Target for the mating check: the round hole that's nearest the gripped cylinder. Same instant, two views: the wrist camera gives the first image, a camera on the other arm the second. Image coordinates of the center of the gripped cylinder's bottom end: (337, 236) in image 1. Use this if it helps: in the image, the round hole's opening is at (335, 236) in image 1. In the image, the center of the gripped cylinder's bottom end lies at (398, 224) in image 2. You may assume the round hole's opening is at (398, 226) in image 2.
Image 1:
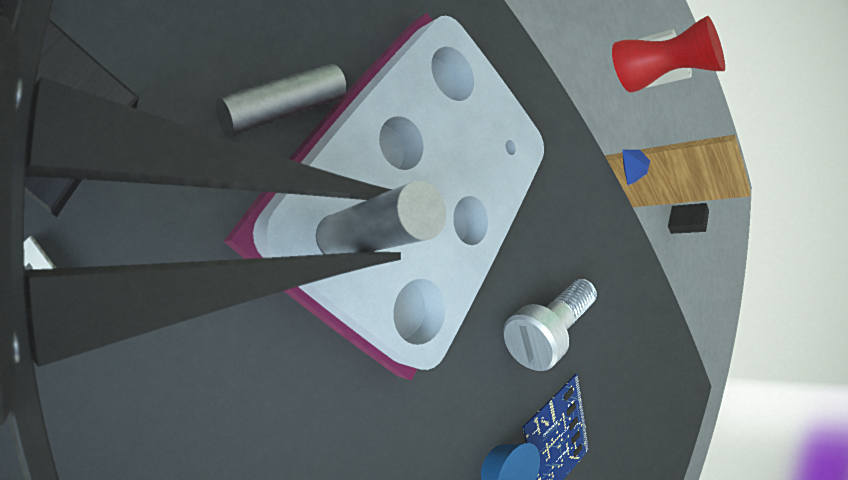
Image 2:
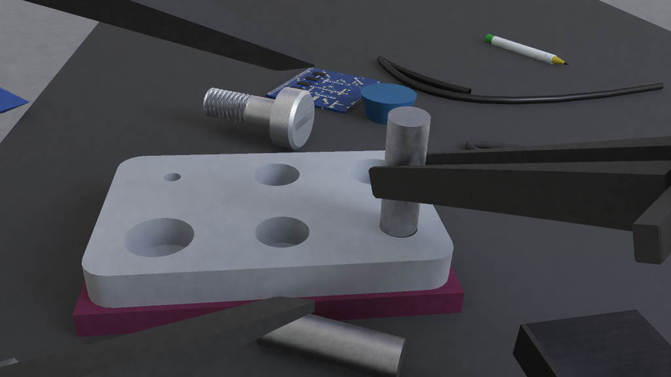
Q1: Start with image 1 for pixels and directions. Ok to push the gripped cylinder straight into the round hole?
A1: Not yet. Tilt the gripped cylinder's rear end 5° down in the image and 2° away from the camera, pivoting on its tip. Then slide it straight in.
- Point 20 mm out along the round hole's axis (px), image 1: (363, 233)
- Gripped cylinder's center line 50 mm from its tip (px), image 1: (415, 212)
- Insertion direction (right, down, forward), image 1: [-0.62, 0.05, 0.78]
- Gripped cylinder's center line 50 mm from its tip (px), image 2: (408, 124)
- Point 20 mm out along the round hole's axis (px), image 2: (403, 187)
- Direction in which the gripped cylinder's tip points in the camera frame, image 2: [-0.01, 0.81, 0.58]
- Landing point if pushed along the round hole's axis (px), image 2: (398, 226)
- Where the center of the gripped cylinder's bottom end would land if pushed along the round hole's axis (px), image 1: (335, 236)
